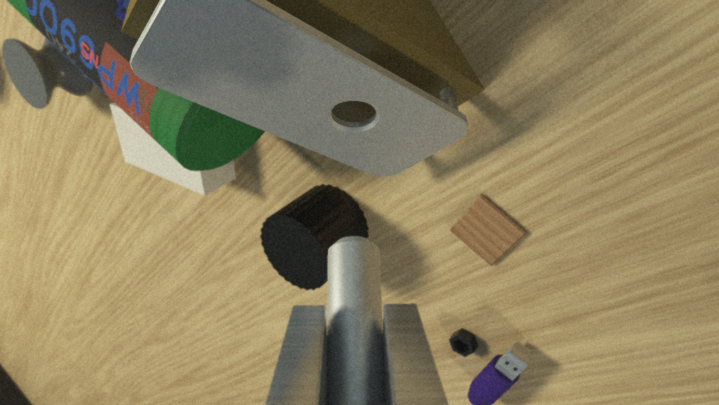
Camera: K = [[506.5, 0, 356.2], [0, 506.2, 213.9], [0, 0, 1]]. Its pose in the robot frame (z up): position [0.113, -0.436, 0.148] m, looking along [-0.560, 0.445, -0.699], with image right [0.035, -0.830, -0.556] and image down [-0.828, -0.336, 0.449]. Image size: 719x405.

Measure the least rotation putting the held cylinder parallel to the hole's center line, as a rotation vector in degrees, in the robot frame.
[-1, -1, -1]

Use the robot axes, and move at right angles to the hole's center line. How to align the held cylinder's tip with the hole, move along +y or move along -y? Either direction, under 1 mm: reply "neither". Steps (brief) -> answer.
Move right ≈ -0.2 mm, along [0.02, -0.83, -0.56]
Move to the far side ≈ 15.7 mm, along [-0.86, 0.27, -0.44]
y: -0.2 × -0.83 + 15.7 × 0.27 = 4.4 mm
Final answer: +y

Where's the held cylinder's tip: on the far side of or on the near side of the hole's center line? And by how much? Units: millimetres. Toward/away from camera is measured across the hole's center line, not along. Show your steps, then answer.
Tip at [353, 242], hole at [353, 117]
Gap along the axis ≈ 45.1 mm
Pushed straight in, it lands at [354, 80]
Its miss has a component of 36.4 px to the near side
Scale that way ≈ 2.32 px/mm
Offset = 36.4 / 2.32 = 15.7 mm
Final answer: 15.7 mm to the near side

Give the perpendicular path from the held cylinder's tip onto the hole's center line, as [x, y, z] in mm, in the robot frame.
[-13.5, 4.4, -6.7]

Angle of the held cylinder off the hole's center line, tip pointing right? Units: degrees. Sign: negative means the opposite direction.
-1
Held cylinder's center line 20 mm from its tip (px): [355, 333]
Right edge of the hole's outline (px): [376, 117]
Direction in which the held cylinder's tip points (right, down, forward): [-0.02, -0.89, 0.45]
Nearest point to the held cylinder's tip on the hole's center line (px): [352, 266]
